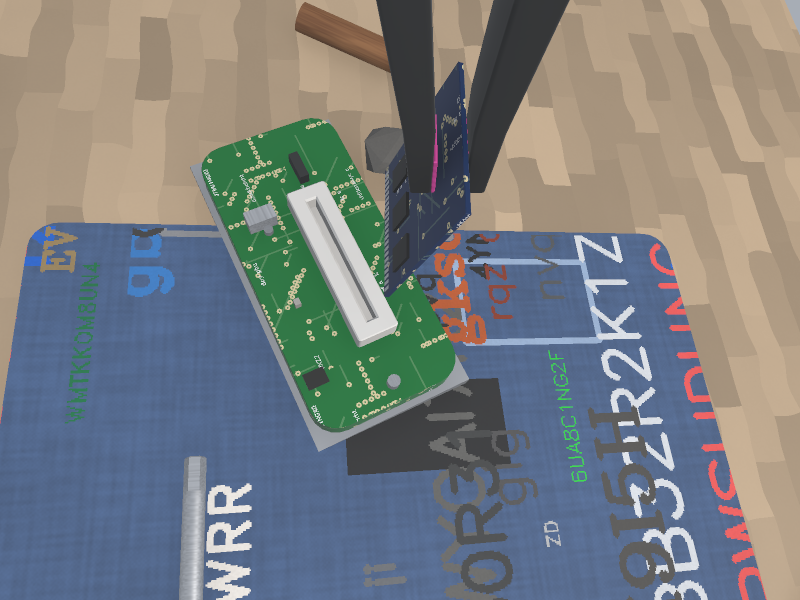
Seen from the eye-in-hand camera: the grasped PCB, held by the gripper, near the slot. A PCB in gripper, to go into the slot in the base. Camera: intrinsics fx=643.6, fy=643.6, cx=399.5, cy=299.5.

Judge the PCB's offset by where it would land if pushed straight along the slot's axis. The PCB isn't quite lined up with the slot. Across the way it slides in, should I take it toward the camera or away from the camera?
toward
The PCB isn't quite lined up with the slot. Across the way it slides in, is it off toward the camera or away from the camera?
away
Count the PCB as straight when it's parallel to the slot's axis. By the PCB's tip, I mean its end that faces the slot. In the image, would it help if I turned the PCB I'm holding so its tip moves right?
Yes
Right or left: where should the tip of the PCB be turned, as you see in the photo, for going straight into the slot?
right
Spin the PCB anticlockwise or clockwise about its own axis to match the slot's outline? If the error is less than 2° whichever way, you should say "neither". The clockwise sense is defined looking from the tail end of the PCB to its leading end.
Anticlockwise
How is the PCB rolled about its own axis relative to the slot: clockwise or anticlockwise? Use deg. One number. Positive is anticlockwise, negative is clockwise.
-27
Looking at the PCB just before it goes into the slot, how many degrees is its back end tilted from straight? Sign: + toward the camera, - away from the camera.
-2°
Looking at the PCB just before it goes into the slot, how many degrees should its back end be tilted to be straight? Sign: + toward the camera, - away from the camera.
+2°
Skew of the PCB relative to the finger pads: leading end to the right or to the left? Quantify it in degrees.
22° left
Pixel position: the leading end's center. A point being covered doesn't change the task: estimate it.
(386, 232)
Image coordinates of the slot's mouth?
(340, 256)
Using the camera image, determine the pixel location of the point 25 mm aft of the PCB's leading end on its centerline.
(416, 194)
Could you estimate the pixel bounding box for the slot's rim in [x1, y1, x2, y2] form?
[306, 197, 376, 320]
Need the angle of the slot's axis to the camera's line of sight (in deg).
25
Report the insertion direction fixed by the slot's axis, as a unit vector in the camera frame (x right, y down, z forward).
[-0.11, 0.36, 0.93]
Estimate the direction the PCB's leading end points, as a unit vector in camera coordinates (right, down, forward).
[-0.37, 0.35, 0.86]
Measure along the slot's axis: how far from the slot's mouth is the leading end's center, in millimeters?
8.7 mm
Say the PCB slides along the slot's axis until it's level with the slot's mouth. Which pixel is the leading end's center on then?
(384, 243)
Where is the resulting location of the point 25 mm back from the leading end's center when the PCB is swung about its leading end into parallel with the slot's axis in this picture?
(394, 192)
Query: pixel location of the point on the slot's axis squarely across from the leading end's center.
(341, 245)
